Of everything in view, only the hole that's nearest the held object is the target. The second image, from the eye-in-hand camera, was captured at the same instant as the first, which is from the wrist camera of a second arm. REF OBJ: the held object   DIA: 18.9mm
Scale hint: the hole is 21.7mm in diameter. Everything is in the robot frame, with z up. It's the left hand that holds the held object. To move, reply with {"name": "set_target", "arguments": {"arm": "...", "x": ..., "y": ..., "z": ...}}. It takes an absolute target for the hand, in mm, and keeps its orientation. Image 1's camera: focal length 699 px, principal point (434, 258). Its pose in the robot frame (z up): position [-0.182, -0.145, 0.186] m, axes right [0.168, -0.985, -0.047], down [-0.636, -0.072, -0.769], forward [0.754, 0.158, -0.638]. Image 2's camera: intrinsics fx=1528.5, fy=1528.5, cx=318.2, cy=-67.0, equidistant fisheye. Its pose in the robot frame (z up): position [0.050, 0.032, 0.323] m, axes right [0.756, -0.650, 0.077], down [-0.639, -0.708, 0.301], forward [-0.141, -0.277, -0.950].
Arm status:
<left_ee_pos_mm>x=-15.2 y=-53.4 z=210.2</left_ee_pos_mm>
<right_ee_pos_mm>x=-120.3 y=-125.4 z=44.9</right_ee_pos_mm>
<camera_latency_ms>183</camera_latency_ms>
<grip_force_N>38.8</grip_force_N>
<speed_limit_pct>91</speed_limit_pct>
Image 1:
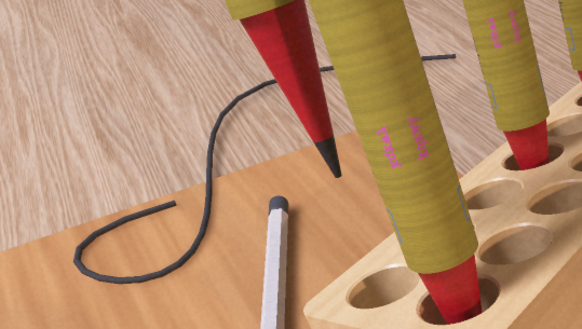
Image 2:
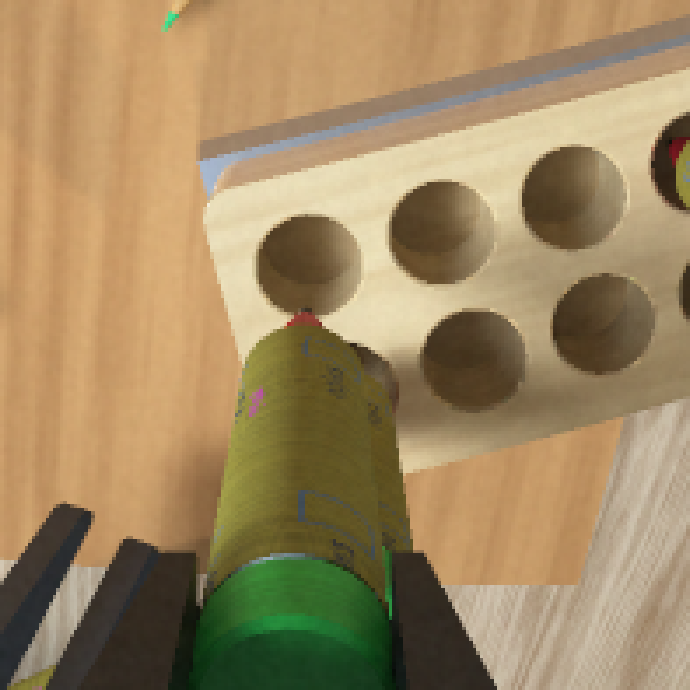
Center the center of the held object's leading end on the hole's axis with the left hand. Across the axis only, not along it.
{"name": "set_target", "arguments": {"arm": "left", "x": -14.4, "y": -53.5, "z": 210.1}}
